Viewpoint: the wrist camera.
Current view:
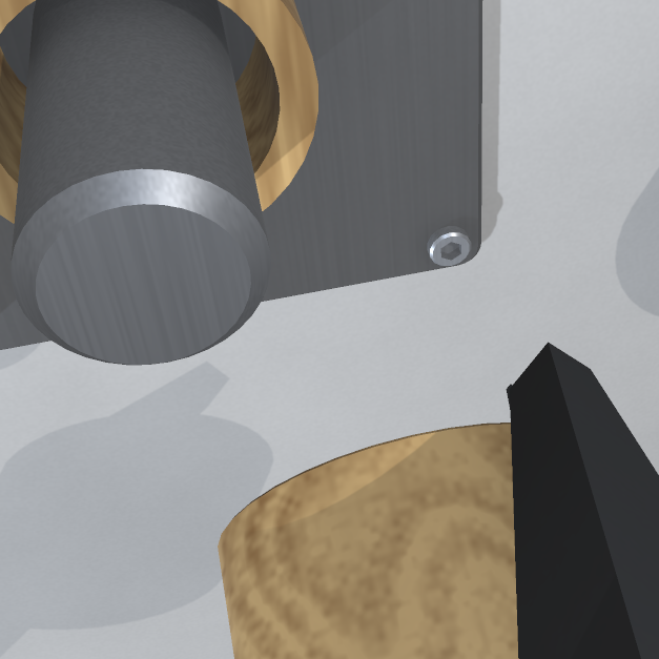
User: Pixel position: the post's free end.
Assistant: x=145, y=289
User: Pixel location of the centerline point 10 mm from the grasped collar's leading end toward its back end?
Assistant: x=436, y=607
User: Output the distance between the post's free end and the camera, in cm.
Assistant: 9.1 cm
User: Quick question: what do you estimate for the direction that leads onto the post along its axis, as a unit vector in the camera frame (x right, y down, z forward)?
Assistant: [-0.22, -0.62, 0.75]
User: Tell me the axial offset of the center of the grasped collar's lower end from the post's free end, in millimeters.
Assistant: 6 mm
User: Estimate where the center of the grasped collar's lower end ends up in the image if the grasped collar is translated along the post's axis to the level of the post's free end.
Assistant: x=398, y=463
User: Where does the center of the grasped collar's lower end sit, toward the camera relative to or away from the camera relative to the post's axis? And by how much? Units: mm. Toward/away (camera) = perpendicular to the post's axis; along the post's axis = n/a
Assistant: away, 30 mm
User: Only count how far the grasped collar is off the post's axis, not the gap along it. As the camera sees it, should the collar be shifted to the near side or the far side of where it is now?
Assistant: the near side
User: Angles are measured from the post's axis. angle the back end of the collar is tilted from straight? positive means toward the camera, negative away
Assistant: -18°
